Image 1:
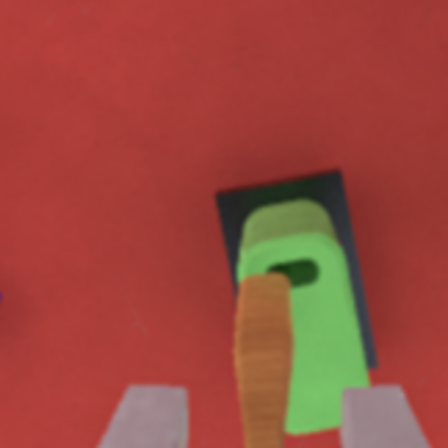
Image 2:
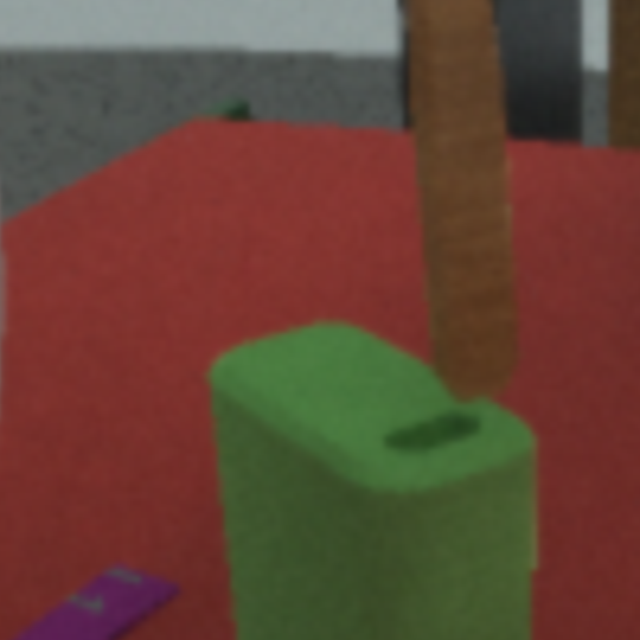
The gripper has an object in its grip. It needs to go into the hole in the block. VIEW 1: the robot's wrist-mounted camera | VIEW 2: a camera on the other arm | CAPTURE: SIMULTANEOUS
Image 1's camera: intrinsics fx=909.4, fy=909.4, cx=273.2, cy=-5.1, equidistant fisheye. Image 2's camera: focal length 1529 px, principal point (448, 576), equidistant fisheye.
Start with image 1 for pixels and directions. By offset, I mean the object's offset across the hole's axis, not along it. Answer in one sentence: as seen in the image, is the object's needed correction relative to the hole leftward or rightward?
Its needed correction is rightward.
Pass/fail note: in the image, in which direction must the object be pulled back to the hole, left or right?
Right
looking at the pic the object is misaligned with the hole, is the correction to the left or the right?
to the right
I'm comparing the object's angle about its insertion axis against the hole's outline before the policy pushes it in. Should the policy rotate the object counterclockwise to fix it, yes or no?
Yes.
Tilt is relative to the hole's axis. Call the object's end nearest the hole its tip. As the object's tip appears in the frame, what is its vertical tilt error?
Tip tilted up
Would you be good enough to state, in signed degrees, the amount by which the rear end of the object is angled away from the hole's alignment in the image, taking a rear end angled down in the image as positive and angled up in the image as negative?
+7.1°
